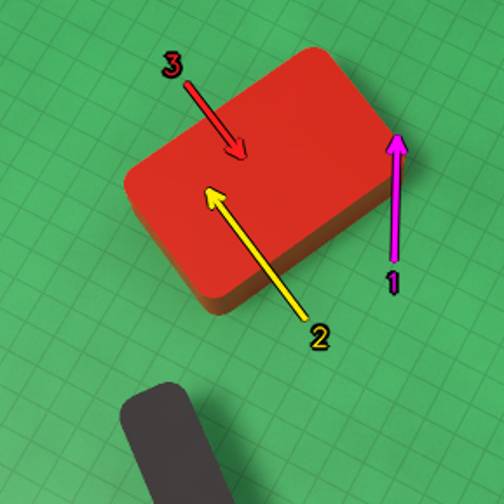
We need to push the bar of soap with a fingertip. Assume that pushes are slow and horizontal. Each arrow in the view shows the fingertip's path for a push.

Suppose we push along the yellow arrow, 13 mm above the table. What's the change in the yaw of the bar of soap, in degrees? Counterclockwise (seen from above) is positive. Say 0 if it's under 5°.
-47

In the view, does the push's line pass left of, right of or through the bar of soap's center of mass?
Left of it

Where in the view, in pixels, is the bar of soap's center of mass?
(266, 180)

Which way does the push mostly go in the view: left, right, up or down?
up
